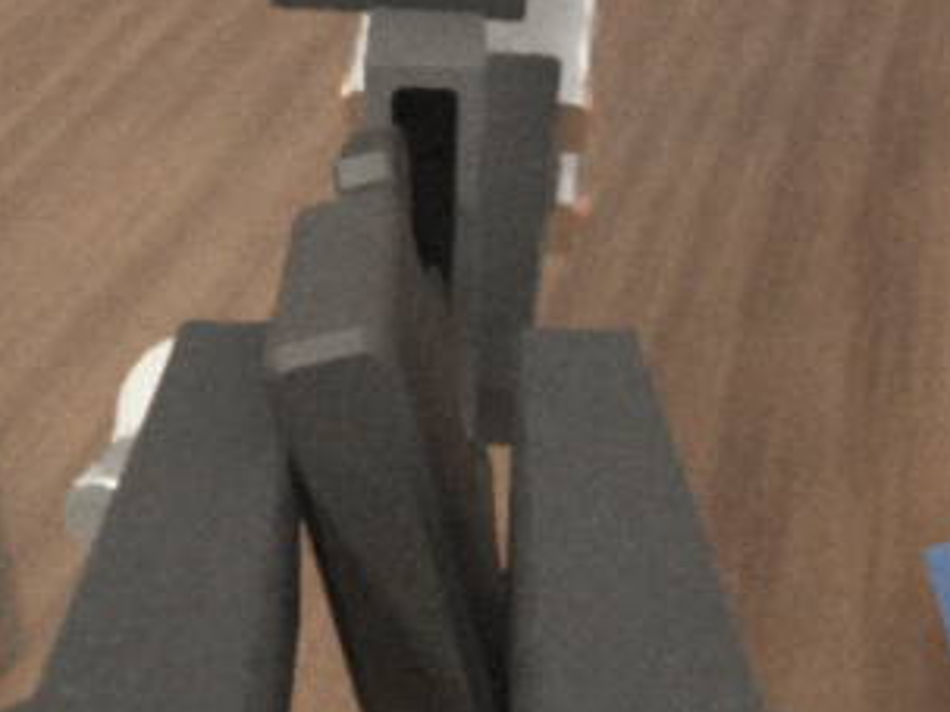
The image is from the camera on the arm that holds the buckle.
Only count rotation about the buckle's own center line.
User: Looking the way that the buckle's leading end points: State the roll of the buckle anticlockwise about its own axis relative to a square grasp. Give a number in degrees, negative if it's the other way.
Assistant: 16
